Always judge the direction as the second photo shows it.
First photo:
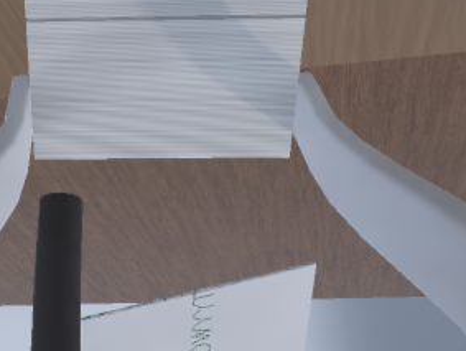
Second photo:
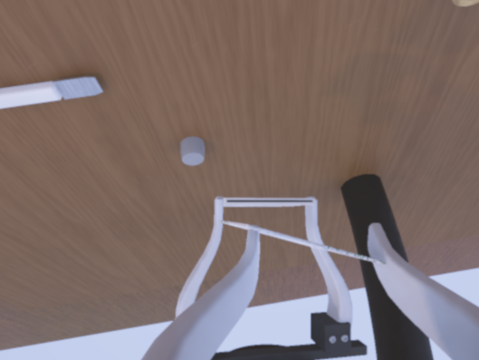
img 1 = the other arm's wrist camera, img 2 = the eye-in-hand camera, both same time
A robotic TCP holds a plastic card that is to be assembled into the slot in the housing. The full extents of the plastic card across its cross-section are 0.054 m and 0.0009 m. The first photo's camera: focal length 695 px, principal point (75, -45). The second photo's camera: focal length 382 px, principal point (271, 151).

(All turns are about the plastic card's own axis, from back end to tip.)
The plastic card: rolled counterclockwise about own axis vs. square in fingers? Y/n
No
